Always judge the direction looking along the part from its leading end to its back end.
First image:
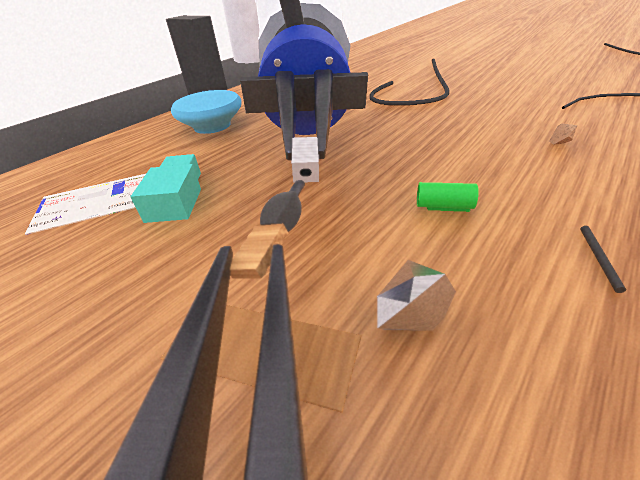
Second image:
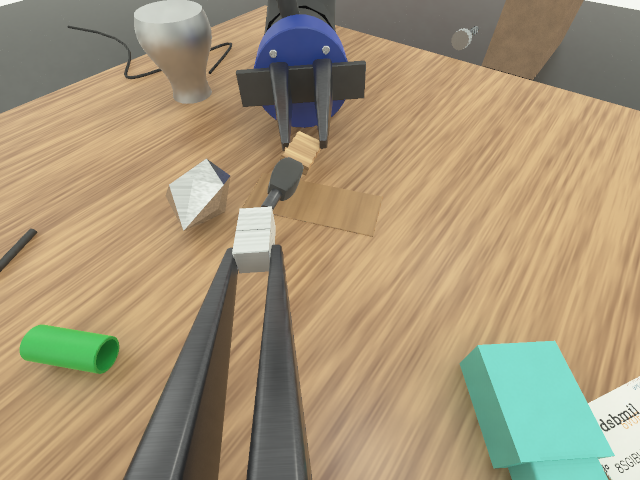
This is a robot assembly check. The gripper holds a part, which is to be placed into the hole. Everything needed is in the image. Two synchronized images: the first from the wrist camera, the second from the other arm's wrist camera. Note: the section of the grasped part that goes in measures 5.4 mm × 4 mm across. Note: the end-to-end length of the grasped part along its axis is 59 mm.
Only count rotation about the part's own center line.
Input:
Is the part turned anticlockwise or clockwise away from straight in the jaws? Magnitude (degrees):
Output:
Clockwise, 21°
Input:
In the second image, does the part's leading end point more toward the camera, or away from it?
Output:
Toward
